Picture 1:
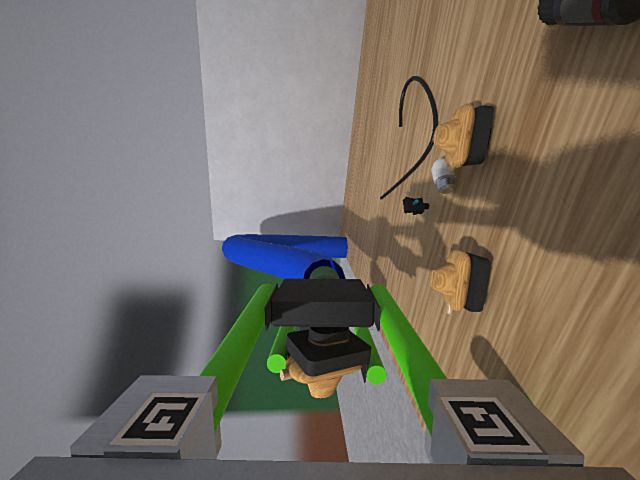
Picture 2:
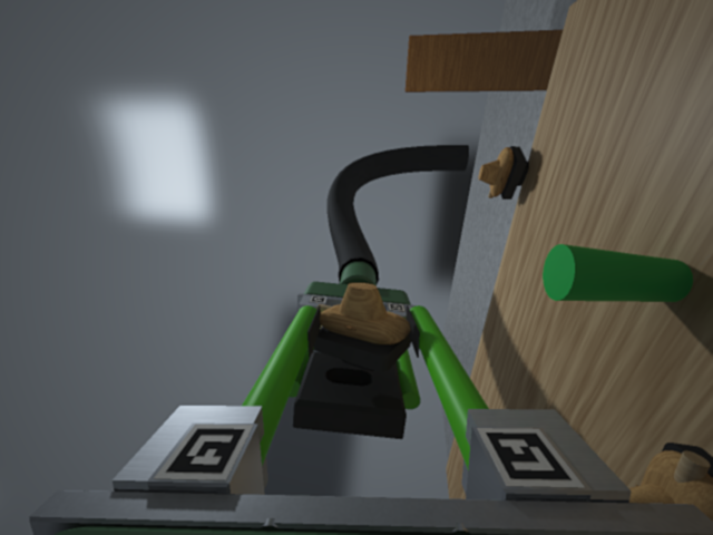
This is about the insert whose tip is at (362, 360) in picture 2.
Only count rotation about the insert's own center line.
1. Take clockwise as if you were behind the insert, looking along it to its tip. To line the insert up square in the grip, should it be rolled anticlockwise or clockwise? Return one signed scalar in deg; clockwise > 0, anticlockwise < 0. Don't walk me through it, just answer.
-30.5

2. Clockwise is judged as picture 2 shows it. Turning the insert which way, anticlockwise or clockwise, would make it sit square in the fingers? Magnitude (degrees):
anticlockwise, 30.5 degrees

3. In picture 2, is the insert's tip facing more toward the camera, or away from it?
away
